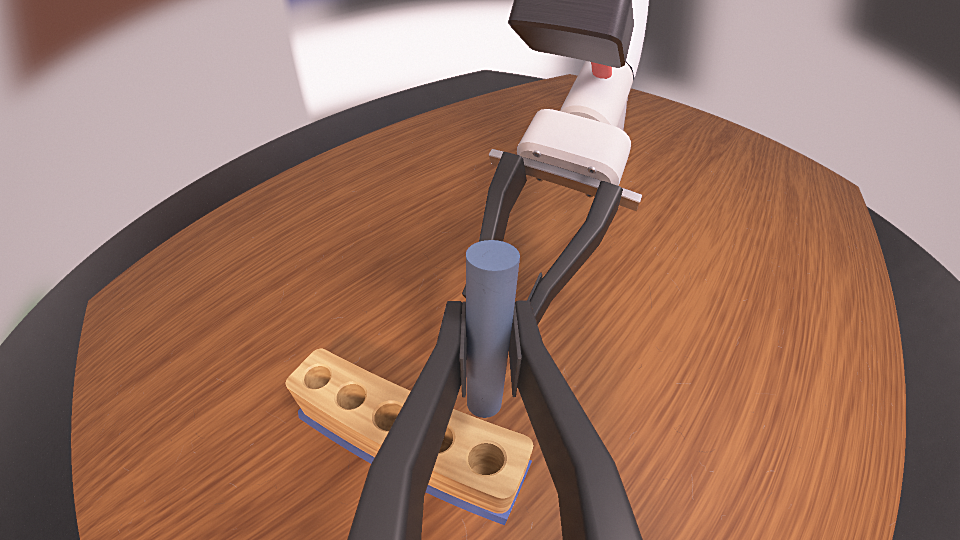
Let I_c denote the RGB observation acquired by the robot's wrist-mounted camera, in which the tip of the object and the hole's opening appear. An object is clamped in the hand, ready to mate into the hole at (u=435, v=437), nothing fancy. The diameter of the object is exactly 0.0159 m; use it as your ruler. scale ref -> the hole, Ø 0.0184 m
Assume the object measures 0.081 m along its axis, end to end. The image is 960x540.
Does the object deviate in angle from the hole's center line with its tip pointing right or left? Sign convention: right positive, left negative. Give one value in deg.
-1
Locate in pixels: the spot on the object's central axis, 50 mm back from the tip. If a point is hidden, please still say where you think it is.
[488, 328]
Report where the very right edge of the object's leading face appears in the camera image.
[501, 401]
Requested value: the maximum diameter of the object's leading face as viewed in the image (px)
35 px
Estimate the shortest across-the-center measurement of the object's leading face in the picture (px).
29 px
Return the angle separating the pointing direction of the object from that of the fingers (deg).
89 degrees
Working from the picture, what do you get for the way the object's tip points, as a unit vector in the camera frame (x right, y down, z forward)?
[-0.02, 0.80, 0.60]
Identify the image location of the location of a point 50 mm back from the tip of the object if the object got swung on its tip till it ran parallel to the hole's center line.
[485, 327]
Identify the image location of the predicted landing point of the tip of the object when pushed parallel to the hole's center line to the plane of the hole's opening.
[483, 433]
